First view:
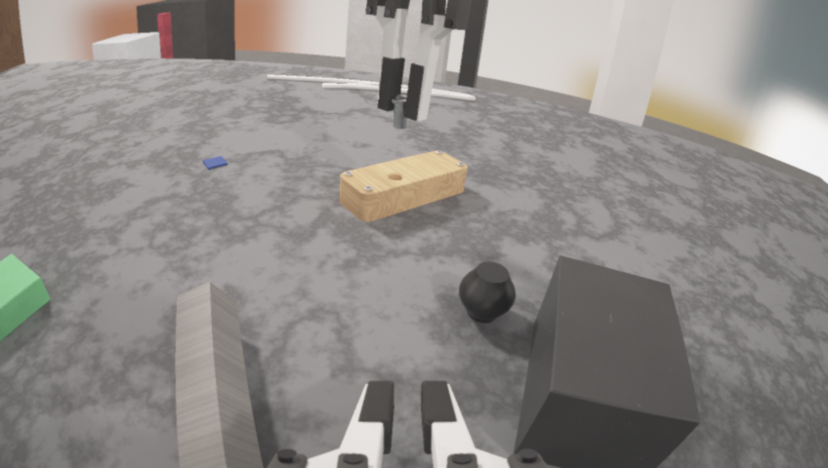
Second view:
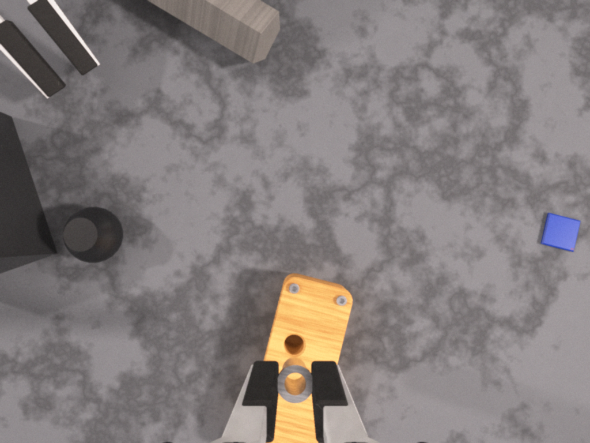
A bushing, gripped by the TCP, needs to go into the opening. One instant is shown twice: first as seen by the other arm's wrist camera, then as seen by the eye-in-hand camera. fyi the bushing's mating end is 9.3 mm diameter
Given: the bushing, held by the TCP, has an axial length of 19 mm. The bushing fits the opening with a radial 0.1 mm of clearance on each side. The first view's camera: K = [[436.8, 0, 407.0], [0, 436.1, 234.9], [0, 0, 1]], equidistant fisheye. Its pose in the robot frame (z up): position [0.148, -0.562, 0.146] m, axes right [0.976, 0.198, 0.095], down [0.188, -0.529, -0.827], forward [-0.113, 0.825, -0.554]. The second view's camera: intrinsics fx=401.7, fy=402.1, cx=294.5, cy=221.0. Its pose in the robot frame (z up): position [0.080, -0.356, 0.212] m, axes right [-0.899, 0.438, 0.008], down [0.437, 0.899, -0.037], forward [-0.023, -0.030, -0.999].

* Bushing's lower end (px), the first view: (400, 126)
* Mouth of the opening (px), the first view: (395, 176)
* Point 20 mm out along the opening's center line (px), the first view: (398, 148)
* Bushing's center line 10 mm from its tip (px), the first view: (401, 111)
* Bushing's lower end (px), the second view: (294, 369)
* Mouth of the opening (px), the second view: (293, 345)
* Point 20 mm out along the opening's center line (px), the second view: (294, 357)
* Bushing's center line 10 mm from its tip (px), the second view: (294, 376)
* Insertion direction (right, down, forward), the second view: [-0.01, 0.04, 1.00]
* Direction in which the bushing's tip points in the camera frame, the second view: [-0.02, 0.10, 0.99]
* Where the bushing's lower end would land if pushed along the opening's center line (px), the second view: (293, 345)
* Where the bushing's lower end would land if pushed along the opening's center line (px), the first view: (395, 176)

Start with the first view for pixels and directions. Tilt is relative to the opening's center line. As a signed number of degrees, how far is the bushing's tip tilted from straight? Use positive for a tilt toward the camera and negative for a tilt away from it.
-3°

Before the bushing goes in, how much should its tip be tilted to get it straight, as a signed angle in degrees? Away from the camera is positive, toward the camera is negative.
-3°

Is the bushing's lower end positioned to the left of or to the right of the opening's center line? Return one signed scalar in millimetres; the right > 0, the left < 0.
0.0
